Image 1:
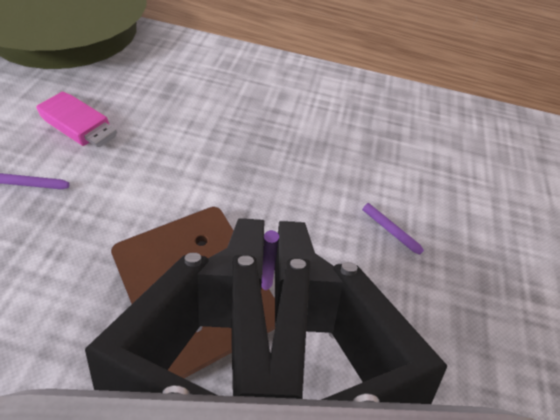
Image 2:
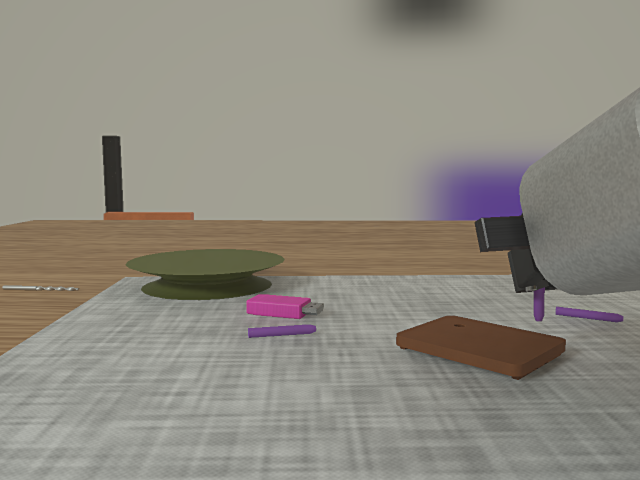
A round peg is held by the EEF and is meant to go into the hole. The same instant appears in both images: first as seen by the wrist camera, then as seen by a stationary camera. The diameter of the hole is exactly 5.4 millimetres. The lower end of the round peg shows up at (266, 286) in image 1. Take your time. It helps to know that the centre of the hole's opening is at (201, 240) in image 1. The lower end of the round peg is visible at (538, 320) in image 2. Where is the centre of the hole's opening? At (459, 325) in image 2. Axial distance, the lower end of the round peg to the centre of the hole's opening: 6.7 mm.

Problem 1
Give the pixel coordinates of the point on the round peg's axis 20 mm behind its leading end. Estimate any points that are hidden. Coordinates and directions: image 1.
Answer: (268, 261)
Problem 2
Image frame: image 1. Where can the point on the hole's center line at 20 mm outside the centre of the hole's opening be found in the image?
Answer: (198, 214)
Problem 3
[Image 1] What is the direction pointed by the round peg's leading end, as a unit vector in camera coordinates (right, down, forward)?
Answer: [-0.08, 0.62, 0.78]
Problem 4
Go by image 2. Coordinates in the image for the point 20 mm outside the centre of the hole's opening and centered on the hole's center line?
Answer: (460, 287)
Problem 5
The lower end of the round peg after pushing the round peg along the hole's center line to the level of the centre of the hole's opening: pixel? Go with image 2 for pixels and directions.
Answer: (538, 334)
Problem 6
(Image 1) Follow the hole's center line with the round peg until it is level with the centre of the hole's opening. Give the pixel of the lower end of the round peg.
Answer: (264, 293)
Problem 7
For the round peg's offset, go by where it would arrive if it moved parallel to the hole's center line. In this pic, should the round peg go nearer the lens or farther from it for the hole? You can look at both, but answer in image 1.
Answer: Farther
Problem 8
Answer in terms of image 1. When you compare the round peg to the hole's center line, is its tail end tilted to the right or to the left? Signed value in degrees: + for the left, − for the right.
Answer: 1
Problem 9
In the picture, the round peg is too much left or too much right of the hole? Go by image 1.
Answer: Too much right
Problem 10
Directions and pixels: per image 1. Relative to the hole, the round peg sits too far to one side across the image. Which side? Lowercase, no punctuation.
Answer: right
